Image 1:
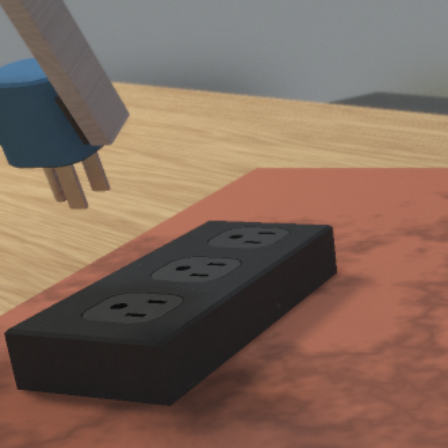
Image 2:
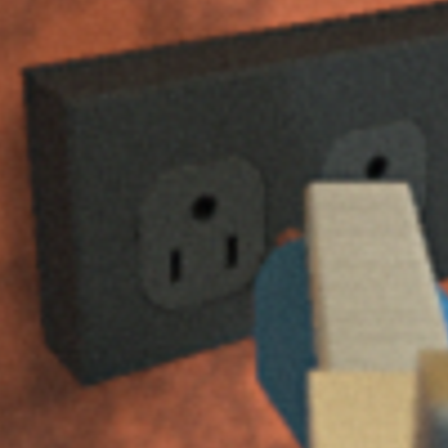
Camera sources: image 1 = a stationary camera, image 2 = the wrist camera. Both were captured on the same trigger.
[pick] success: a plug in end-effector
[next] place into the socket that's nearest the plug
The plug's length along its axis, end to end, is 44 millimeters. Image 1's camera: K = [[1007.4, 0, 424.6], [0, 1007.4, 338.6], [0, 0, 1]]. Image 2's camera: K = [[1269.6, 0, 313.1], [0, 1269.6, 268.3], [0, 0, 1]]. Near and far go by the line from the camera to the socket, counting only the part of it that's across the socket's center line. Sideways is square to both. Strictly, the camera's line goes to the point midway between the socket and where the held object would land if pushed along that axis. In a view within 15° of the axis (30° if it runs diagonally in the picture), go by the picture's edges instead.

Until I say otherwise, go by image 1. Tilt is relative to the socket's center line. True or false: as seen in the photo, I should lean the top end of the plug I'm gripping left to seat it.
False
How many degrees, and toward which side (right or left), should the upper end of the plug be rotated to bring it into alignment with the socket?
9° to the right
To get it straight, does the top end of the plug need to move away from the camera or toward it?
Away
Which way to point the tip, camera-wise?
Toward the camera.
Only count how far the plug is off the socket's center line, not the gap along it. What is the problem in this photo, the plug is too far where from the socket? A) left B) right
A
